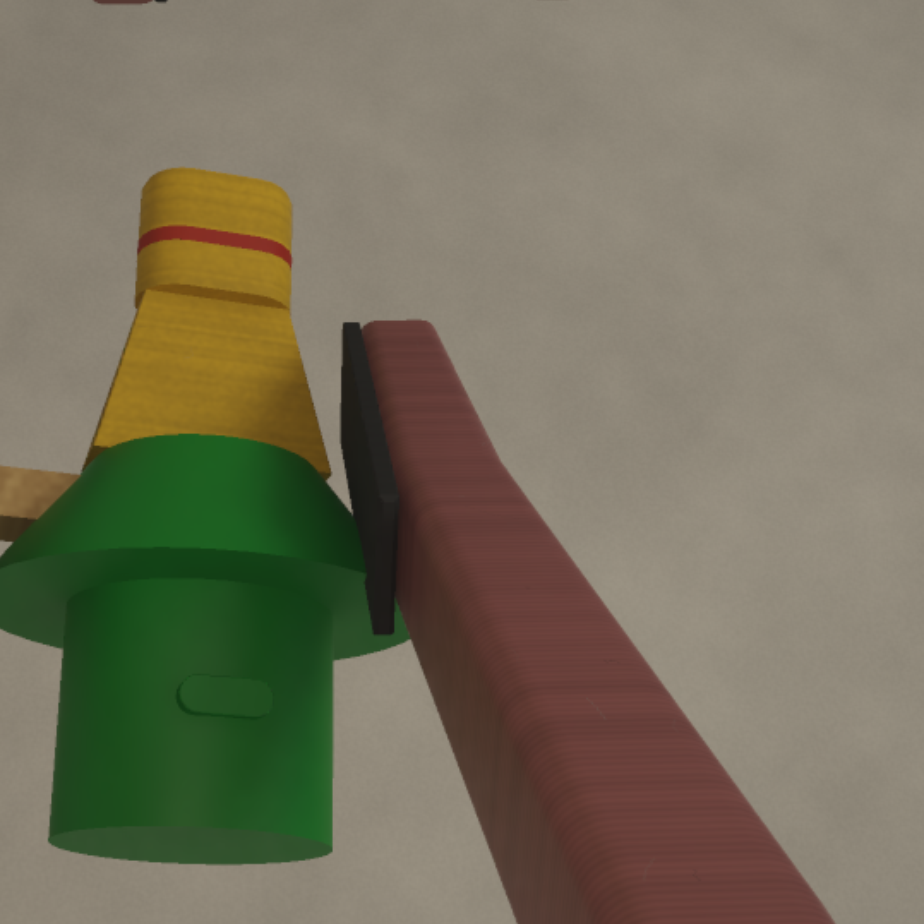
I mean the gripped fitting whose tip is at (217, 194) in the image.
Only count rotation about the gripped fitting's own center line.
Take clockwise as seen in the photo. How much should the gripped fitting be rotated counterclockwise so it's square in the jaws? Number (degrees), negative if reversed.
14
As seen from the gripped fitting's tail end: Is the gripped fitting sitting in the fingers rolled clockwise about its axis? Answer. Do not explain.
Yes
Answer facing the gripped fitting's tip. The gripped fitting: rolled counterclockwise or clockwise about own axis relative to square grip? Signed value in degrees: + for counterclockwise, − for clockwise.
14
